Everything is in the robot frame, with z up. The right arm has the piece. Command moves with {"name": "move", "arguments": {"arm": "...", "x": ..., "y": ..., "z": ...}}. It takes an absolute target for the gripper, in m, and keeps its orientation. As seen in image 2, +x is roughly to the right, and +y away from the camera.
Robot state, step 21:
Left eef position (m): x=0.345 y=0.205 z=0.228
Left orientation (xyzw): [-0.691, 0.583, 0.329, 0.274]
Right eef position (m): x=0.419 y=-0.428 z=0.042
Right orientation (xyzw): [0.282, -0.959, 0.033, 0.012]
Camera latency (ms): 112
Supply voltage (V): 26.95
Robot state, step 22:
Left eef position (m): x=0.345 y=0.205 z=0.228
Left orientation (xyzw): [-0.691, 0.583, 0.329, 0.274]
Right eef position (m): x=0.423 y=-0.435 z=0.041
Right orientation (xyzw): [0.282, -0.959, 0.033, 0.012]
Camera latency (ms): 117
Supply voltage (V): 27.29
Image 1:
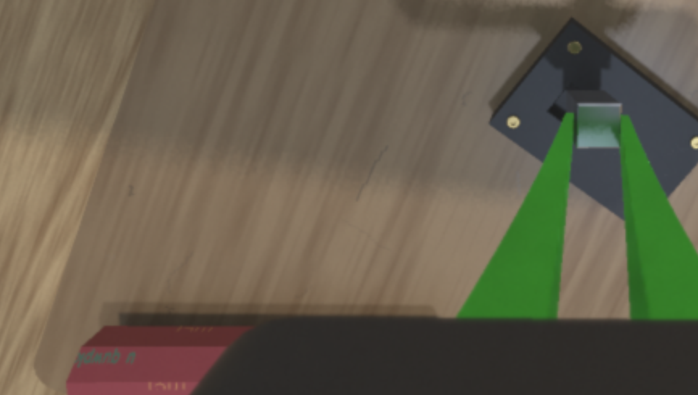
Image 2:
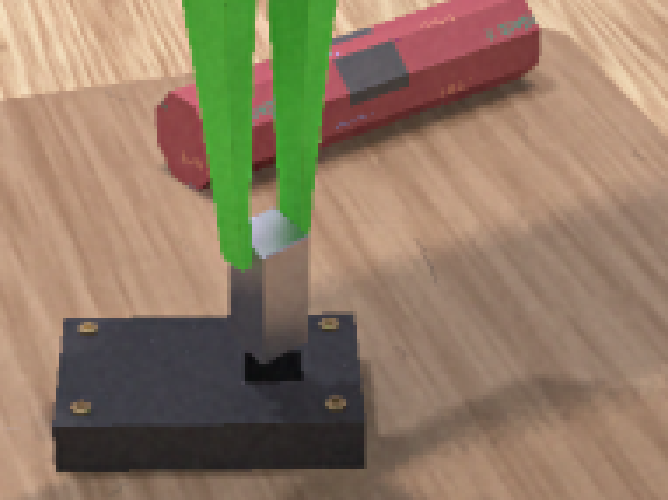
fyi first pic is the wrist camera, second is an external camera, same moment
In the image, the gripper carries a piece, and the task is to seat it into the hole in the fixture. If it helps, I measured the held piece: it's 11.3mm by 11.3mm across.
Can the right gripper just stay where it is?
{"name": "move", "arguments": {"arm": "right", "x": 0.423, "y": -0.435, "z": 0.041}}
